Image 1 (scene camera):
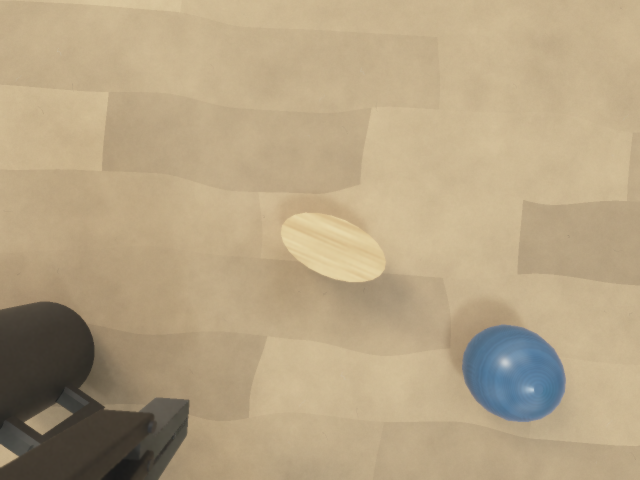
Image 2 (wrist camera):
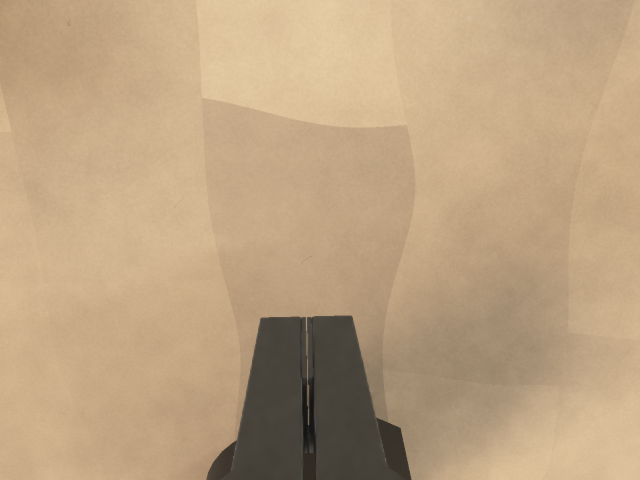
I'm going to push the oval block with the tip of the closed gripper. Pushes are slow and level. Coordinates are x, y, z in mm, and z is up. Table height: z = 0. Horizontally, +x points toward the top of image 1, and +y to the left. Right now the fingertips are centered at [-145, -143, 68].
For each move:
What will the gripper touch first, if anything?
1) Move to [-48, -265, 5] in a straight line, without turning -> The oval block
